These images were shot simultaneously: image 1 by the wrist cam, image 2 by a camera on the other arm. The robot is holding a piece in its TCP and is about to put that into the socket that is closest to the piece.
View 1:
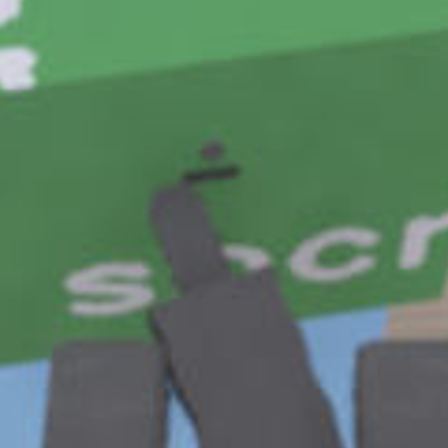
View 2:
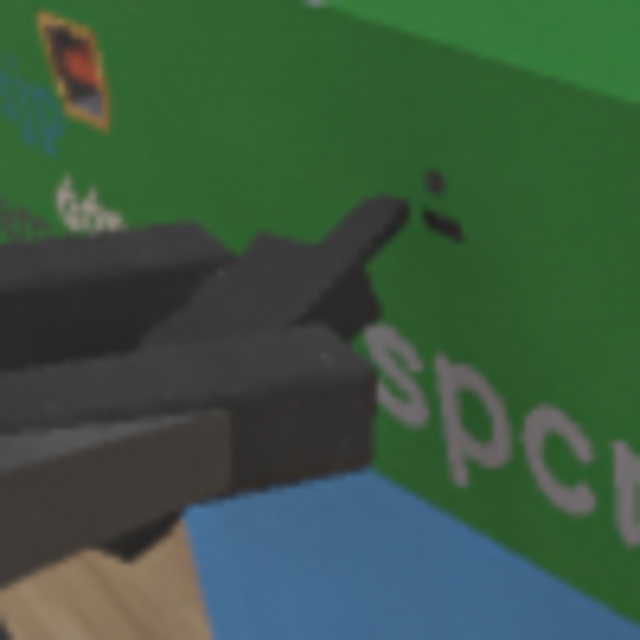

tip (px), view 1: (167, 187)
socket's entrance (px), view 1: (211, 174)
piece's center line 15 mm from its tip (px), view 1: (238, 364)
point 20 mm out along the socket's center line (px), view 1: (257, 405)
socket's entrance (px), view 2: (442, 225)
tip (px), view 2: (395, 201)
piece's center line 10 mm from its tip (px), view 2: (313, 280)
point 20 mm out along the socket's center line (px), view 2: (219, 325)
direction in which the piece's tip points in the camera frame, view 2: [0.52, -0.64, 0.57]
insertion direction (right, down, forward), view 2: [0.71, -0.40, 0.58]
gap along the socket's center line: 1.4 mm
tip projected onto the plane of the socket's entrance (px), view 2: (409, 195)
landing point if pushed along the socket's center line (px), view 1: (164, 171)
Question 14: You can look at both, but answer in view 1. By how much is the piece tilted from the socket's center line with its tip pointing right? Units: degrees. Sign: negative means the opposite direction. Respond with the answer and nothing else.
-11
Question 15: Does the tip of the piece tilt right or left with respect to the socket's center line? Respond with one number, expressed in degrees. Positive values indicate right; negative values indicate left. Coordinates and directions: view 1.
-11
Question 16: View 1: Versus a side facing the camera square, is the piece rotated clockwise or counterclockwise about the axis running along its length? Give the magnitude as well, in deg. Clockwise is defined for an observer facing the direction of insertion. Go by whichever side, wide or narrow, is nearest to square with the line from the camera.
Unclear from this view: somewhere between 23 degrees clockwise and 8 degrees counterclockwise. A closer look or another angle would help.
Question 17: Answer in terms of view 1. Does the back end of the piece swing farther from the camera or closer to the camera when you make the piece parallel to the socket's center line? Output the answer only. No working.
closer
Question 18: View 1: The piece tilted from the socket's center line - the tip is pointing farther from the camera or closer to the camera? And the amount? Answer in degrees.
14 degrees closer
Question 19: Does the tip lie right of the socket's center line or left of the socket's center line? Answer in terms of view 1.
left
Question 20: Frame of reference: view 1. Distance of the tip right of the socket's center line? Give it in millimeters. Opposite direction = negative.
-3.6
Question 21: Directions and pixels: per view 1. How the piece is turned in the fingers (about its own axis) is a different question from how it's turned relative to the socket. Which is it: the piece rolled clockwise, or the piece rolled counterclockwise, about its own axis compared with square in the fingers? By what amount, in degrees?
Hard to tell from this view: probably between 14 degrees clockwise and 14 degrees counterclockwise. A closer look or another angle would help.
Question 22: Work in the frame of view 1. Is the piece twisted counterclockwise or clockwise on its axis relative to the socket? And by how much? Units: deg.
Hard to tell from this view: somewhere between 19 degrees clockwise and 9 degrees counterclockwise. A closer look or another angle would help.
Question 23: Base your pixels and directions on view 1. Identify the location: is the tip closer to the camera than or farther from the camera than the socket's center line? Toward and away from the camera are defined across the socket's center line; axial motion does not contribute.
closer
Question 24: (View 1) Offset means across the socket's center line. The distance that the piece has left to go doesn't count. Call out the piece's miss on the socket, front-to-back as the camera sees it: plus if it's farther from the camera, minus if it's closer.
-1.7 mm
